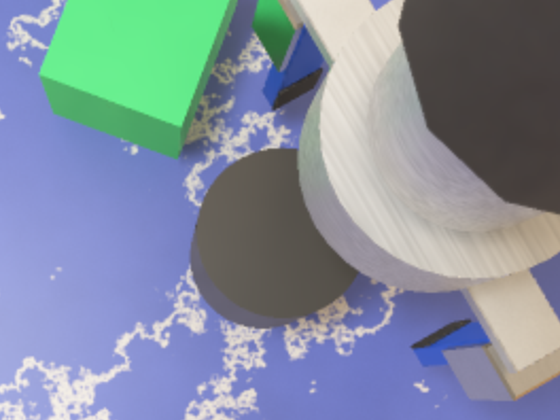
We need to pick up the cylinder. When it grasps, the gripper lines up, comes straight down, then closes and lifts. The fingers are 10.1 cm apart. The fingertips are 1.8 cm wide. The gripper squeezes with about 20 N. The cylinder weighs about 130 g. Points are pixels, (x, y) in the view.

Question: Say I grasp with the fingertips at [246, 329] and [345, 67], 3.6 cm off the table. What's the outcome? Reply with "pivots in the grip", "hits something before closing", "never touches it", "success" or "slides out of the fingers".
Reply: success
